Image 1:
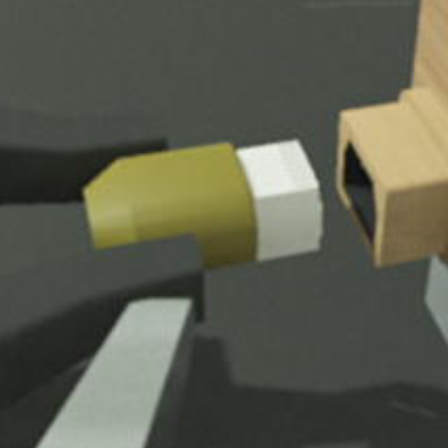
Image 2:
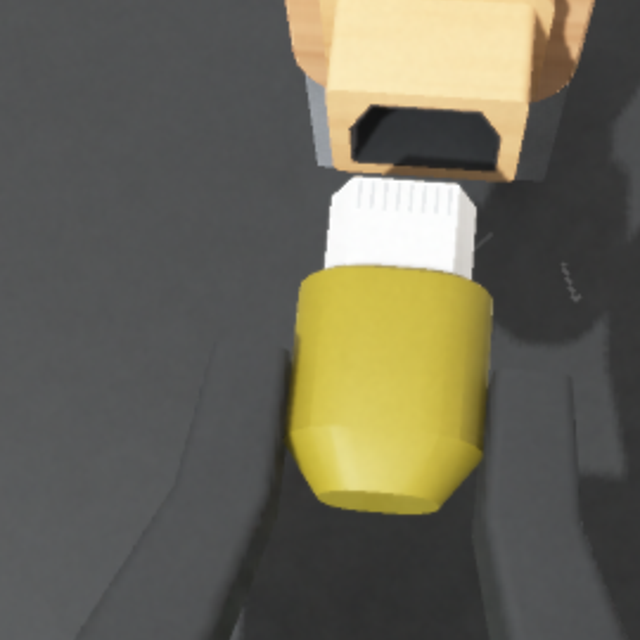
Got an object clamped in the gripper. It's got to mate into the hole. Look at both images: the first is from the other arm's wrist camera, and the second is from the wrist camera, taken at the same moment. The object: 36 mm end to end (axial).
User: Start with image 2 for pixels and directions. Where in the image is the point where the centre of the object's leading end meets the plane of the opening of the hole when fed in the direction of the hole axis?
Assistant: (410, 135)
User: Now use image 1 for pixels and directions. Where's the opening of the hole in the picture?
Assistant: (359, 188)
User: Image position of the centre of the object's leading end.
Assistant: (306, 190)
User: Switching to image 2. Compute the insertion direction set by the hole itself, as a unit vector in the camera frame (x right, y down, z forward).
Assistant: [0.11, -0.97, 0.20]
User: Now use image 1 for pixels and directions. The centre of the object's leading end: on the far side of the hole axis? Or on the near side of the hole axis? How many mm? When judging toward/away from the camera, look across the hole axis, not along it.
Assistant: 0.9 mm to the far side
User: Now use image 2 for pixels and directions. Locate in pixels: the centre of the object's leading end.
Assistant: (403, 205)
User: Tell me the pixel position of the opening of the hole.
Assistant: (424, 138)
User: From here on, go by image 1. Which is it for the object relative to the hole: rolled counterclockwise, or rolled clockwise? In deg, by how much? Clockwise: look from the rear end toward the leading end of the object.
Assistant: 2.2° clockwise
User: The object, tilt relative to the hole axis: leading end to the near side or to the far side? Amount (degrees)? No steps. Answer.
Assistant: 1.5° to the far side
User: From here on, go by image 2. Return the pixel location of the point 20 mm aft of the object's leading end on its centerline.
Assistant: (389, 367)
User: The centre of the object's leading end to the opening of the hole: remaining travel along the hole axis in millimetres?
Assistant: 9.0 mm
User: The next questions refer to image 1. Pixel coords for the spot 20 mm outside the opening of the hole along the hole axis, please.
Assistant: (246, 210)
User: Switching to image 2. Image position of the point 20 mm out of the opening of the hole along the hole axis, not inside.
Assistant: (409, 296)
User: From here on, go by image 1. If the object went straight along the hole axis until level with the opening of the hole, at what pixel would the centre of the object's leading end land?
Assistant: (356, 180)
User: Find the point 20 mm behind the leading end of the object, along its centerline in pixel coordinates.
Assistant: (190, 210)
